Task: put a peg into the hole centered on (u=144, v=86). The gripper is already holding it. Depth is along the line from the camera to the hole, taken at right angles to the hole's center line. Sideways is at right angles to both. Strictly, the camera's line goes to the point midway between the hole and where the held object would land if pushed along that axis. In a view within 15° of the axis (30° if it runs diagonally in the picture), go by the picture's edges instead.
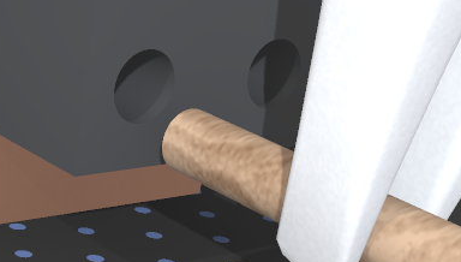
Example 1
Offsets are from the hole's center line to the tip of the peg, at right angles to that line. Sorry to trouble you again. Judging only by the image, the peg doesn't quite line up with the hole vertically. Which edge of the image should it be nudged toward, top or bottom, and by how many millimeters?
Top, 4.4 mm

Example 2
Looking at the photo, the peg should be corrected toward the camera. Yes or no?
Yes
